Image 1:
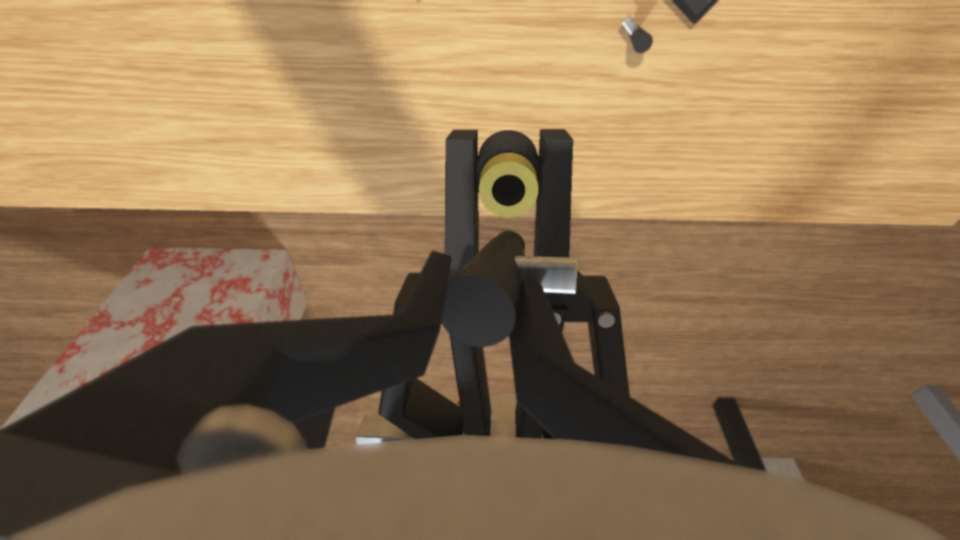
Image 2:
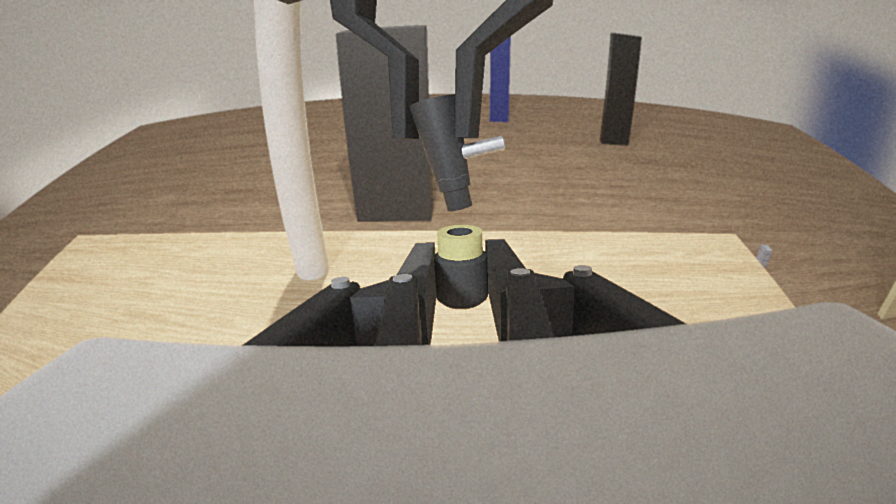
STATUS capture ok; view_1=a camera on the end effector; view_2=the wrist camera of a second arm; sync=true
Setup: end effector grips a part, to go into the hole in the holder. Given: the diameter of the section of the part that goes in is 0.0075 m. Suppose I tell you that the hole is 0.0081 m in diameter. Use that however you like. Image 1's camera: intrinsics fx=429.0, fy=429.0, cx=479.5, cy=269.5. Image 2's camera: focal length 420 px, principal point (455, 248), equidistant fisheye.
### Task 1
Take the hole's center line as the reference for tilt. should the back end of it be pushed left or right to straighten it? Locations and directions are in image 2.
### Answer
right

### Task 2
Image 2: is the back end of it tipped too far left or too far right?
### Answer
left

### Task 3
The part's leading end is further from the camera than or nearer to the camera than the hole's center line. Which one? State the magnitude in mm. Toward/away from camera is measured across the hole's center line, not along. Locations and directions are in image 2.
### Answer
9.4 mm nearer

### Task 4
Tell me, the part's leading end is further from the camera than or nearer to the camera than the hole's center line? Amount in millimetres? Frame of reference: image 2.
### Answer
9.4 mm nearer

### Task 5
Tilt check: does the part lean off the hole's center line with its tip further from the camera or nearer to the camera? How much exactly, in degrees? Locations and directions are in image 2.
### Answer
7° nearer

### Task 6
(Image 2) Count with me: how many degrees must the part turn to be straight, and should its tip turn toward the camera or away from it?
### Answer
7 degrees, away from the camera.
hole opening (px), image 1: (508, 190)
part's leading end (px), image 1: (509, 245)
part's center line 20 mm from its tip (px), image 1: (490, 282)
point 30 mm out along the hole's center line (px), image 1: (510, 253)
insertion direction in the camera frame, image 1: [0.05, -0.54, 0.84]
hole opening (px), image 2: (459, 231)
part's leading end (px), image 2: (460, 208)
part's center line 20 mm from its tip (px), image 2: (443, 140)
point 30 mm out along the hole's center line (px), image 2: (455, 136)
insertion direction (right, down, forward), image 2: [0.04, 0.93, 0.35]
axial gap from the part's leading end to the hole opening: 10.2 mm
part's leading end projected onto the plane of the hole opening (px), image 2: (461, 241)
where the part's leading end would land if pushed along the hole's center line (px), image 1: (509, 225)

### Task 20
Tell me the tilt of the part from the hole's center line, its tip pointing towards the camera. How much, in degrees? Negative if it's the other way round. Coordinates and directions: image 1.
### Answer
-8

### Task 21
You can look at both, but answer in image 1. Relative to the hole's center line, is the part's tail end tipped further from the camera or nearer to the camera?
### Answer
nearer

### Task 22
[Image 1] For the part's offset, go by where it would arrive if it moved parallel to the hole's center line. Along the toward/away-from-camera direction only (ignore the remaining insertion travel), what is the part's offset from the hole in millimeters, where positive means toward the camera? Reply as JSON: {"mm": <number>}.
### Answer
{"mm": -9.4}
